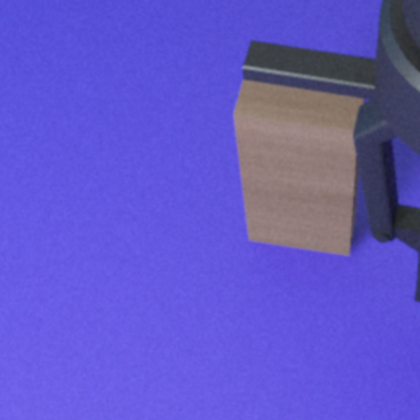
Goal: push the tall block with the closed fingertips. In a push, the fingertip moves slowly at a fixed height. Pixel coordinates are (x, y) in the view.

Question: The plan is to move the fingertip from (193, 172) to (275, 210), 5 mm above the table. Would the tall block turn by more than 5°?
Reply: No
